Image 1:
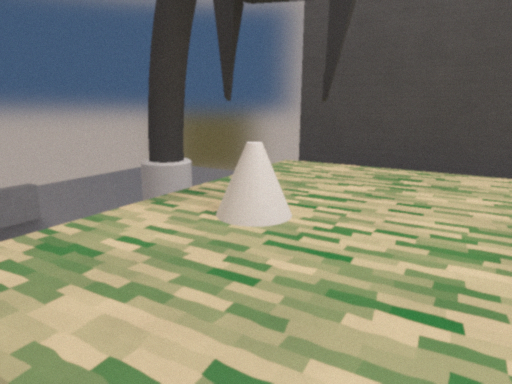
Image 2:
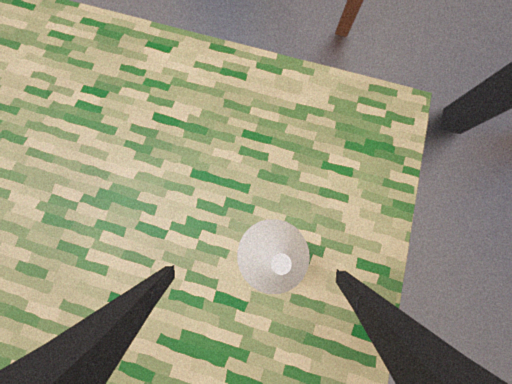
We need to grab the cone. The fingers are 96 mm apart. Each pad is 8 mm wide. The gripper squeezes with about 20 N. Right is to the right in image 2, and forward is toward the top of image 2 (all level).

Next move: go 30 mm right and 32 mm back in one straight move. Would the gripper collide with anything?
No
